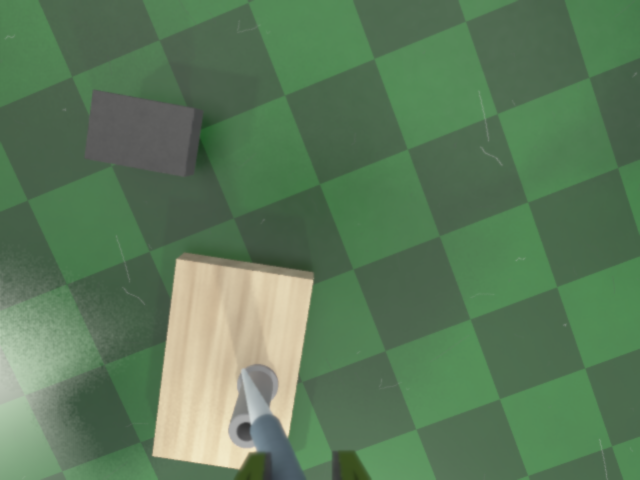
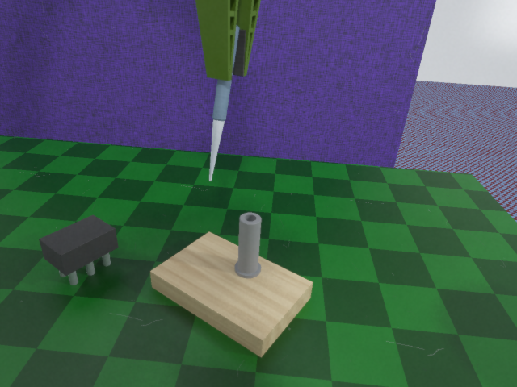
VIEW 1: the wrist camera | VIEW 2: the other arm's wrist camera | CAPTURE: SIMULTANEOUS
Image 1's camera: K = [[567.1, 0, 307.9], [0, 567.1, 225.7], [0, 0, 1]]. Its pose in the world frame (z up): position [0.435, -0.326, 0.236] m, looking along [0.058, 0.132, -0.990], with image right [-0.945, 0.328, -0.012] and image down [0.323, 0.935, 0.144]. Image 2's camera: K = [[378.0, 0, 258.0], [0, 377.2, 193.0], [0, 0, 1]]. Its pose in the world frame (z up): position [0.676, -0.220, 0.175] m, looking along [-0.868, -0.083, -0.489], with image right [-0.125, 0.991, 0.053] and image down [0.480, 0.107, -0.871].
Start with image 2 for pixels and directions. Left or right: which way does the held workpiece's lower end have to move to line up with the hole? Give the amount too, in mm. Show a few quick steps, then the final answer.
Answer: Leading end at (210, 180), hole at (250, 218)
Gap along the axis ≈ 16.2 mm
Pushed straight in, it lands at (210, 203)
Its miss has a component of 40.3 px left
Scale that way ≈ 1.65 px/mm
Offset = 40.3 / 1.65 = 24.4 mm
=> Right, 24.4 mm

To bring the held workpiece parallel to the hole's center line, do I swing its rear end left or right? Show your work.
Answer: Leading end at (210, 180)
50 mm back along its center line: (222, 96)
If it were straight, that would be at (209, 98)
The difference has a component of 12.3 px right
At about 1.82 px/mm, that's 12.3 / 1.82 = 6.8 mm
Its rear end leans asin(6.8 / 50) = 8° that way, so its leading end points left
=> Left

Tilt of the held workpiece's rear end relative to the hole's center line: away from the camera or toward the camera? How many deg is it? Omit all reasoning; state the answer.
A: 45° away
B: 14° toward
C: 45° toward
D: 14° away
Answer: D

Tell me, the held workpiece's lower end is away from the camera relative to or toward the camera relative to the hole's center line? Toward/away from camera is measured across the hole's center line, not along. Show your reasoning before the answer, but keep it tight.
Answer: Image 2: leading end at (210, 180), hole at (250, 218)
Image 1: leading end at (243, 370), hole at (246, 431)
Let g be the gap along the axis, d the offset away from image 2's camera, and s the offset to the right in image 2
s ≈ -24.4 mm
In image 2 it looks 21.1 mm out along the axis: 0.84 g + 0.54 d + 0.04 s = 21.1
In image 1 it looks -17.0 mm out along the axis: 0.48 g - 0.6 d + 0.64 s = -17.0
Solving: g = 16.4 mm, d = 15.4 mm
=> Away
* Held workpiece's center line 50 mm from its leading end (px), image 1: (276, 456)
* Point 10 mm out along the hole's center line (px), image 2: (251, 203)
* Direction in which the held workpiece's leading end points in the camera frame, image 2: [-0.17, 0.95, 0.26]
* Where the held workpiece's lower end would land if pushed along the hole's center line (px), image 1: (249, 351)

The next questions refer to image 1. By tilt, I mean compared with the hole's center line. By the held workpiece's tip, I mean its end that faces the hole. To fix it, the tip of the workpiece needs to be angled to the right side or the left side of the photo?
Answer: It needs to be angled to the right side.

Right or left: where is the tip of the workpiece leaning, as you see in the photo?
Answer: left
